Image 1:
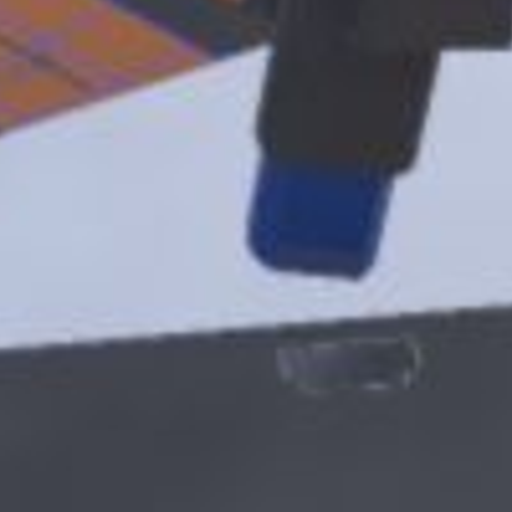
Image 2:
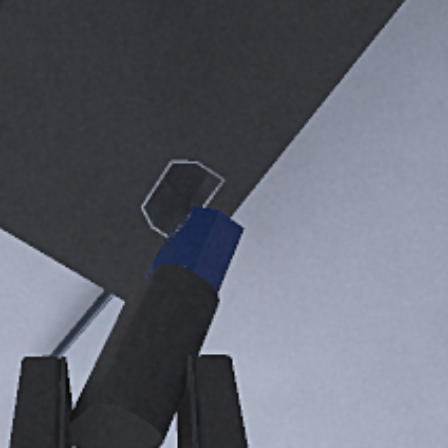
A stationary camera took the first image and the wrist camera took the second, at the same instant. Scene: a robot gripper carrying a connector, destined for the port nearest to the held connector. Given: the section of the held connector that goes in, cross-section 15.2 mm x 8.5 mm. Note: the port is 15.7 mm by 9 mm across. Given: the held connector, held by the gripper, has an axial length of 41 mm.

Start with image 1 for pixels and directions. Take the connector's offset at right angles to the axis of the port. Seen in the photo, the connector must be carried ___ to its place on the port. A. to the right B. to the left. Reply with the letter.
A
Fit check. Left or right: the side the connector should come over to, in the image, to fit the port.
Right
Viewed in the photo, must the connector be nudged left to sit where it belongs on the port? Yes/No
No
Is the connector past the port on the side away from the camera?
Yes
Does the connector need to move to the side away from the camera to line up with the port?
No
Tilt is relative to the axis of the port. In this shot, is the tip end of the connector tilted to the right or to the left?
It's tilted to the left.
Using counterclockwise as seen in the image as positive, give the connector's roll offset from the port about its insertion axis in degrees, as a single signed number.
-2
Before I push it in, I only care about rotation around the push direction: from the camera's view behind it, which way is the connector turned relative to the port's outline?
Clockwise
